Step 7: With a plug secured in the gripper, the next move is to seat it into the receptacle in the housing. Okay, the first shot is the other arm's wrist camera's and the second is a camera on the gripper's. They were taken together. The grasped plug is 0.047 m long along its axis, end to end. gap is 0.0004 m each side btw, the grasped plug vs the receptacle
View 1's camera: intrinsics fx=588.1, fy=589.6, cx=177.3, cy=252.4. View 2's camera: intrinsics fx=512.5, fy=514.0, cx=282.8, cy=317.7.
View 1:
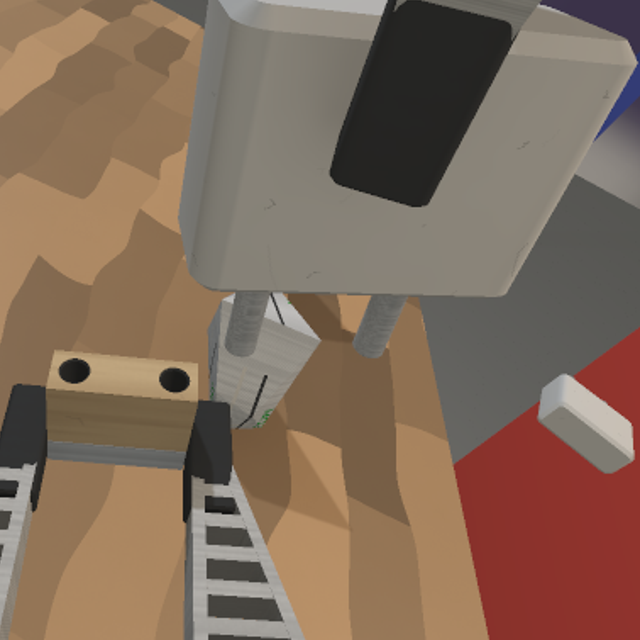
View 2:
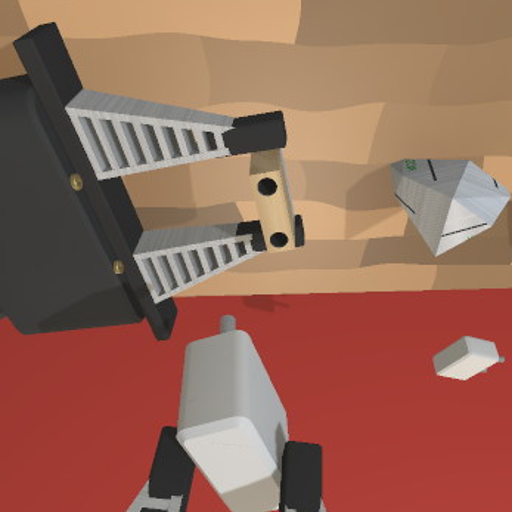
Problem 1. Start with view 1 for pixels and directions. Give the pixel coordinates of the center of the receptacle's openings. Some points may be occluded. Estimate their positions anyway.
(124, 375)
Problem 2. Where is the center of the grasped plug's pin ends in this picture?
(303, 349)
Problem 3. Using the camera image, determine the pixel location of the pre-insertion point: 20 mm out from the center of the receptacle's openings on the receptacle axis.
(132, 299)
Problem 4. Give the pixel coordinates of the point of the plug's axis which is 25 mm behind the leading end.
(355, 196)
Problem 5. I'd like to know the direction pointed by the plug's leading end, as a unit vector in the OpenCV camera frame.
[-0.12, 0.81, 0.58]
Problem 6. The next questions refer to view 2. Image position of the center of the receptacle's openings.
(273, 214)
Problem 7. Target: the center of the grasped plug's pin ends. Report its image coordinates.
(239, 341)
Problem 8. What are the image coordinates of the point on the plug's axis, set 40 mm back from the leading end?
(239, 453)
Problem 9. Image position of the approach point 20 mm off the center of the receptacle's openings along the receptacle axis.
(272, 251)
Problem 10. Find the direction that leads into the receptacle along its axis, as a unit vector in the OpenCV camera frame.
[0.00, -0.67, 0.74]
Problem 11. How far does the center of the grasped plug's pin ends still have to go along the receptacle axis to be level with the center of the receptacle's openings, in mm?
28 mm
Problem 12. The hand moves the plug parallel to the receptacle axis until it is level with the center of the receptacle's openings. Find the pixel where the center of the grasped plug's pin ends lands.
(244, 283)
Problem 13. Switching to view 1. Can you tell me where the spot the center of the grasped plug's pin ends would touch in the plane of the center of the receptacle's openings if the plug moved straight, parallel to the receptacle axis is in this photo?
(261, 458)
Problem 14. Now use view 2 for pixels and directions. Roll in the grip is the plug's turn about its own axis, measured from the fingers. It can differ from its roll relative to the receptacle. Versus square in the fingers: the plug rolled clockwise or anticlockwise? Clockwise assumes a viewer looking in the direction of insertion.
Anticlockwise
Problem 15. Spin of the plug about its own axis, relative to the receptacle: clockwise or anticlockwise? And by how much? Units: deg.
Anticlockwise, 6°
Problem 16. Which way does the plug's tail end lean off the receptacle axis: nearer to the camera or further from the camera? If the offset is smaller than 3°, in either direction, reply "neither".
neither
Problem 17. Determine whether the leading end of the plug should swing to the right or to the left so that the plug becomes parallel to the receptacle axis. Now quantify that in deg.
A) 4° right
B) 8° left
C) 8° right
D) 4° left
A
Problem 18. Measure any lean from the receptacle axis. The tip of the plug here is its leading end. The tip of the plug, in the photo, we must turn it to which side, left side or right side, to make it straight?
right
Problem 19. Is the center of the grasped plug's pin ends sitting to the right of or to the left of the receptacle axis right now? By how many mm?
Left, 8 mm
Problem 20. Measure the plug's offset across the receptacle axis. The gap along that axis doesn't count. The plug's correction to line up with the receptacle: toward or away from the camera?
Toward
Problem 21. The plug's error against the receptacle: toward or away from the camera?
Away
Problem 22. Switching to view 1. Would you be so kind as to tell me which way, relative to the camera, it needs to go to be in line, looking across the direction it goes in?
Away from the camera
